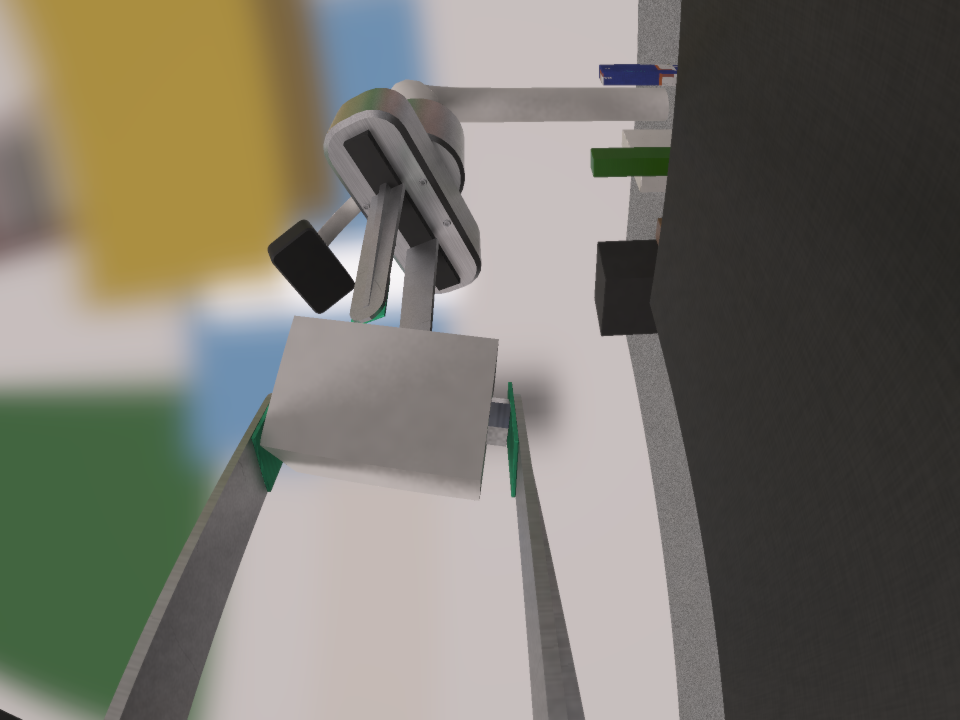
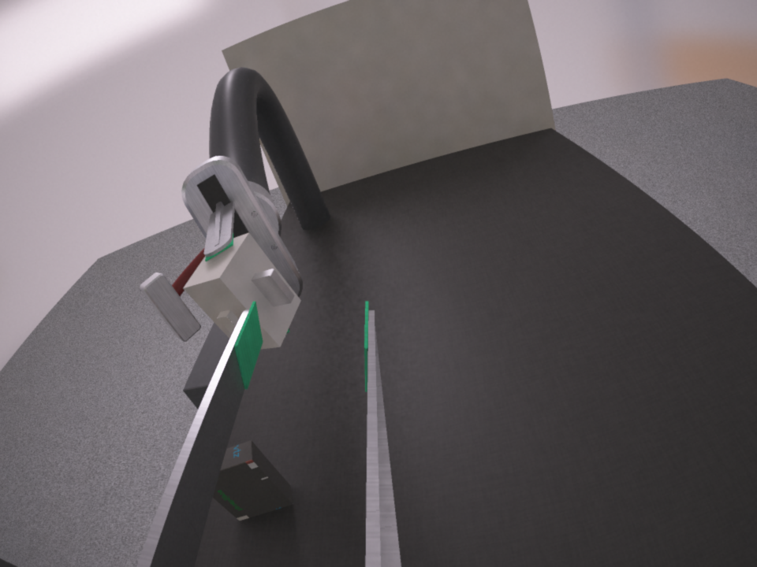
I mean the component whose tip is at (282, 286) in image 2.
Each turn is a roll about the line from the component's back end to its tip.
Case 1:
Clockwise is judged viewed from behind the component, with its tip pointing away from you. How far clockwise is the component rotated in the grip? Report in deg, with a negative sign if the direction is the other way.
8
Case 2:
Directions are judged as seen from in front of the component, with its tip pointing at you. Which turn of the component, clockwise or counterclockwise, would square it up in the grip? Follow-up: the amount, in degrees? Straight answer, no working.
clockwise, 8°
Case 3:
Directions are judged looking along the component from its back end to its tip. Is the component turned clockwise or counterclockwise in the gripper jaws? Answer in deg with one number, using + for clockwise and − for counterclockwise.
8
